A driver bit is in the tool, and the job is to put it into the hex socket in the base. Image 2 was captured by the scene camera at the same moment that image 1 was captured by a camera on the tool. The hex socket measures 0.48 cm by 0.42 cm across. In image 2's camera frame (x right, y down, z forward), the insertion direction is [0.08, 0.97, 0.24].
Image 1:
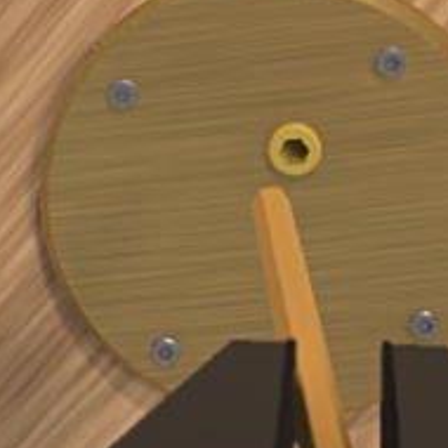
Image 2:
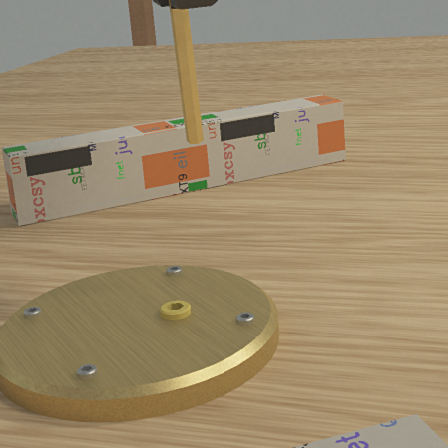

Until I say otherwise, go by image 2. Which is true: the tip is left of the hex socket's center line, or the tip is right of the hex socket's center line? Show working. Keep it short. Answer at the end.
Tip at (195, 141), hex socket at (174, 306)
Gap along the axis ≈ 43.2 mm
Pushed straight in, it lands at (209, 295)
Its miss has a component of 35.6 px right
Scale that way ≈ 3.75 px/mm
Offset = 35.6 / 3.75 = 9.5 mm
Answer: right

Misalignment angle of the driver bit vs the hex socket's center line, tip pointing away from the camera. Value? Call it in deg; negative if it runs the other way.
11

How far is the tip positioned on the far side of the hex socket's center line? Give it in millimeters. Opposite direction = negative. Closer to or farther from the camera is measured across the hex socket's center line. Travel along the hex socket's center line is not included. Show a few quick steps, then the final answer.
Image 2: tip at (195, 141), hex socket at (174, 306)
Image 1: tip at (270, 202), hex socket at (294, 152)
Let g be the gap along the axis, d the offset away from image 2's camera, and s the offset to the right in image 2
s ≈ 9.5 mm
In image 2 it looks 41.0 mm out along the axis: 0.91 g + 0.41 d - 0.01 s = 41.0
In image 1 it looks -2.2 mm across the axis (right is positive): -0.98 d + 0.19 s = -2.2
Solving: g = 43.3 mm, d = 4.1 mm
Answer: 4.1

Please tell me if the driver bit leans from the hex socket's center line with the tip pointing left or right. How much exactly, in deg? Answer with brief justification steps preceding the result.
Tip at (195, 141)
30 mm back along its center line: (181, 30)
If it were straight, that would be at (184, 25)
The difference has a component of 3.6 px left
At about 4.06 px/mm, that's 3.6 / 4.06 = 0.9 mm
Its tail end leans asin(0.9 / 30) = 2° that way, so its tip points right
Answer: 2° right
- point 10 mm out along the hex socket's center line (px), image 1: (291, 177)
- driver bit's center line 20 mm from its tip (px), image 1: (290, 295)
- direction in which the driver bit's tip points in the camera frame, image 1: [-0.12, -0.27, 0.96]
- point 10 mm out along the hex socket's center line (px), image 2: (171, 271)
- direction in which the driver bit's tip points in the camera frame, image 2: [0.09, 0.90, 0.42]
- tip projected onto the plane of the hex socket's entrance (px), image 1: (287, 87)
